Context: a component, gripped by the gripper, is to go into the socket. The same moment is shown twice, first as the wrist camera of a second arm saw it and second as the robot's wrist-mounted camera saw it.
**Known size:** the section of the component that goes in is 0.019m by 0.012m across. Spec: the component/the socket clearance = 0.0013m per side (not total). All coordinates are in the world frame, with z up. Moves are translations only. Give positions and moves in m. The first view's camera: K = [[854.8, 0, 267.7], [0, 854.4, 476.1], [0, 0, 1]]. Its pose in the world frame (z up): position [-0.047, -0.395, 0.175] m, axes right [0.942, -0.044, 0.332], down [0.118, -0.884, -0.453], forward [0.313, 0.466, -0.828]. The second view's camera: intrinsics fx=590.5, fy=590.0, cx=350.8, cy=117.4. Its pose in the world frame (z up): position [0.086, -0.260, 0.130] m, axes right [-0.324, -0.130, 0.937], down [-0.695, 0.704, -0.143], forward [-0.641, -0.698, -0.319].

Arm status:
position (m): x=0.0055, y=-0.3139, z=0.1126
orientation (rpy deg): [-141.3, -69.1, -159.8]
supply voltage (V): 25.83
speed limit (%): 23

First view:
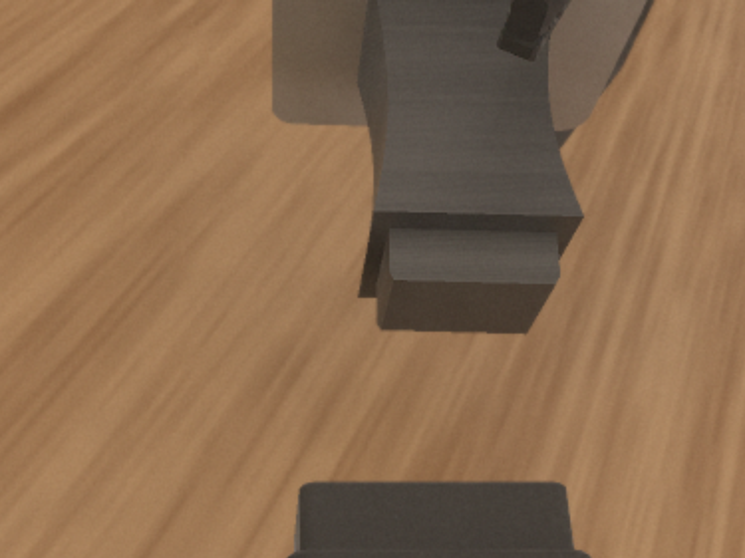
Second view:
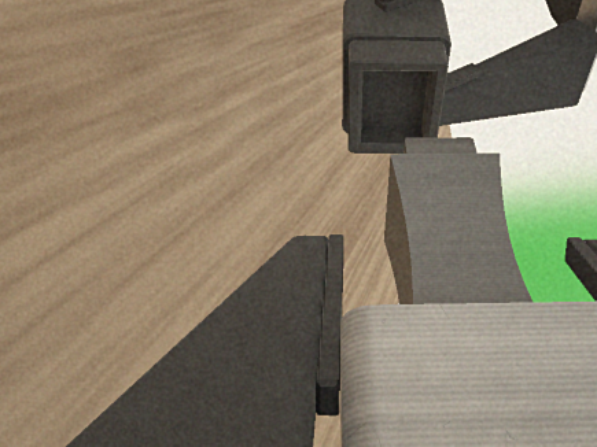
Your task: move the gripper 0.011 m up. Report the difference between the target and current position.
x=0.0000, y=0.0000, z=0.0110
